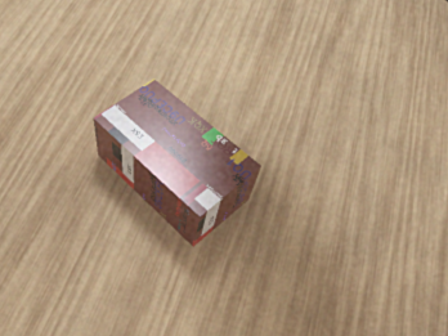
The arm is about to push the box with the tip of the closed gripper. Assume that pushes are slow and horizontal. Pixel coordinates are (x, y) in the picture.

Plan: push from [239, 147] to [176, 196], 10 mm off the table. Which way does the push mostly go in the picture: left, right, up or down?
left

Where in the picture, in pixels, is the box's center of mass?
[172, 159]

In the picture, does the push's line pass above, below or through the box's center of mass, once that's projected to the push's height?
Below it

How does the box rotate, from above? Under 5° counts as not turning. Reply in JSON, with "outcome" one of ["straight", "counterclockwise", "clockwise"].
{"outcome": "clockwise"}
